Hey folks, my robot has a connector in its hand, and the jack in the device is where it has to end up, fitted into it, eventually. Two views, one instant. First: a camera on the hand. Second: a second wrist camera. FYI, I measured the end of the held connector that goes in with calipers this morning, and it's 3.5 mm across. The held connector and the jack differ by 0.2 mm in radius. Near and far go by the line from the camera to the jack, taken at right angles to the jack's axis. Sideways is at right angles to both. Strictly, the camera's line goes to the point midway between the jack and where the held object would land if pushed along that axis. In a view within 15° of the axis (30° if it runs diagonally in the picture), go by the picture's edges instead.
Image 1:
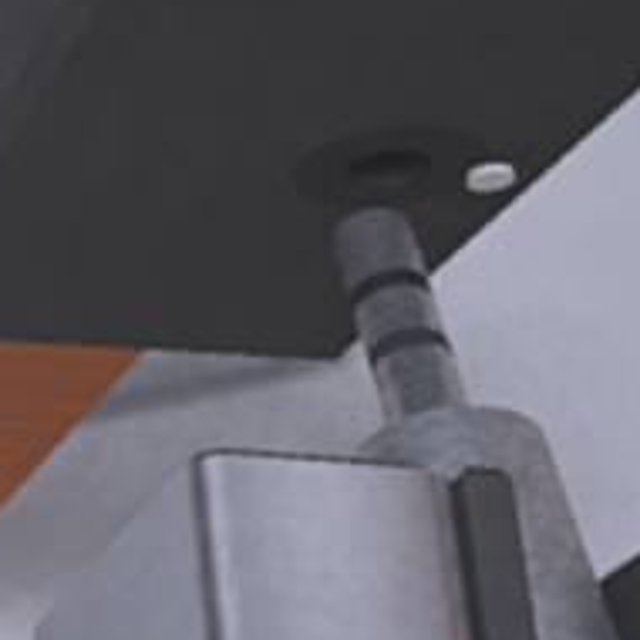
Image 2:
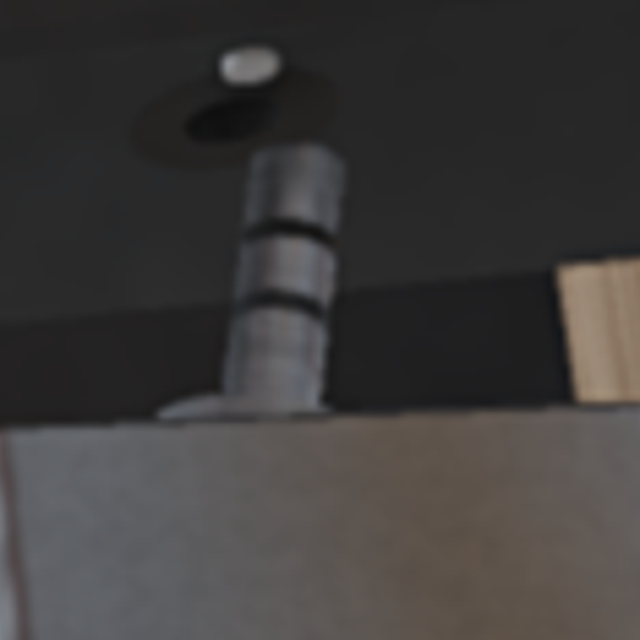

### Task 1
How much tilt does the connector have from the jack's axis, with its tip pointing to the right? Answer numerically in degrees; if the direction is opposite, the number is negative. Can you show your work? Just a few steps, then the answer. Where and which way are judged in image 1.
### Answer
Tip at [367, 225]
10 mm back along its center line: [420, 390]
If it were straight, that would be at [392, 421]
The difference has a component of 32.0 px to the right
At about 24.01 px/mm, that's 32.0 / 24.01 = 1.3 mm
Its rear end leans asin(1.3 / 10) = 7° that way, so its tip points to the left
Answer: -7
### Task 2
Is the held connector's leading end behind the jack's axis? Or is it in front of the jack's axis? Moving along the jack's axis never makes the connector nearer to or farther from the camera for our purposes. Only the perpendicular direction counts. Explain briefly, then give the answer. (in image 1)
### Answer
Image 1: tip at [367, 225], jack at [388, 167]
Image 2: tip at [299, 154], jack at [232, 119]
Let g be the gap along the axis, d the offset away from image 1's camera, and s the offset to the right in image 1
s ≈ -1.2 mm
In image 1 it looks 2.6 mm out along the axis: 0.91 g + 0.43 d = 2.6
In image 2 it looks 2.2 mm across the axis (right is positive): 0.98 d - 0.21 s = 2.2
Solving: g = 1.9 mm, d = 2.0 mm
Answer: Behind
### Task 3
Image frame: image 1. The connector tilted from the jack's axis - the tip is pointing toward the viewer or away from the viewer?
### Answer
Away
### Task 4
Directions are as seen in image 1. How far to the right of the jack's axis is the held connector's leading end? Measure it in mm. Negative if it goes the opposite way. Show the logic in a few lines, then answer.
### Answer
Tip at [367, 225], jack at [388, 167]
Gap along the axis ≈ 2.0 mm
Pushed straight in, it lands at [363, 188]
Its miss has a component of 27.9 px to the left
Scale that way ≈ 22.99 px/mm
Offset = 27.9 / 22.99 = 1.2 mm
Answer: -1.2
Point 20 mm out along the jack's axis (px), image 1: [442, 574]
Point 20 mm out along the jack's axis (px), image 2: [337, 540]
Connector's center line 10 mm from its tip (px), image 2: [275, 356]
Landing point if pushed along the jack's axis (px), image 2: [289, 116]
